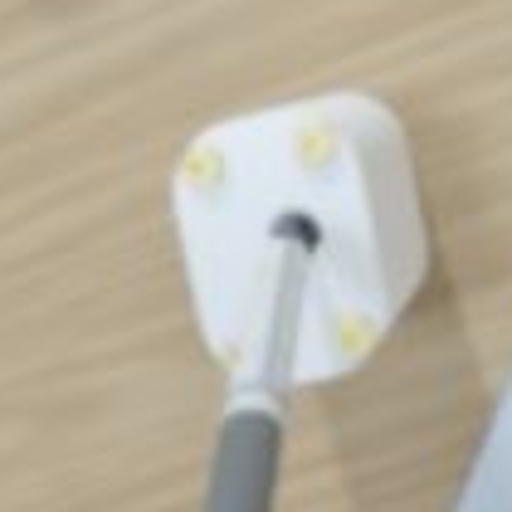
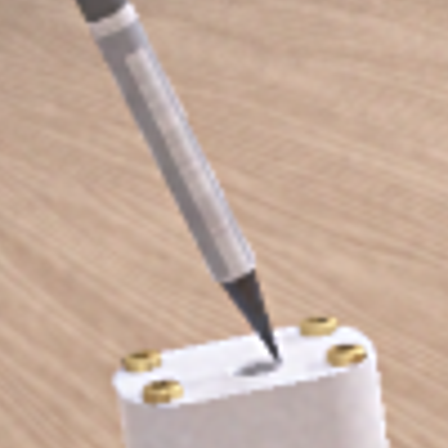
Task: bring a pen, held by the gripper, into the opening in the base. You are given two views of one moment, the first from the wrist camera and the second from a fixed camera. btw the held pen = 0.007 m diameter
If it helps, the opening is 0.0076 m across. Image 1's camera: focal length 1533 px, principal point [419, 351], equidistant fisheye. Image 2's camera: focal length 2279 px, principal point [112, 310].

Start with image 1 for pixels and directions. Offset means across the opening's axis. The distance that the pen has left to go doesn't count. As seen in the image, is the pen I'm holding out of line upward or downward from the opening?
upward
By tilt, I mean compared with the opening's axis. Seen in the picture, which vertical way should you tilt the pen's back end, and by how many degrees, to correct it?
Up, 16.3°
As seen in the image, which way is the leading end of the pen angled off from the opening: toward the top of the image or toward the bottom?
top
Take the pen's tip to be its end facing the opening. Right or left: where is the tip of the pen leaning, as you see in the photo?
left
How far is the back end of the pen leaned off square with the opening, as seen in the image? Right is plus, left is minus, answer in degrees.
6.5°
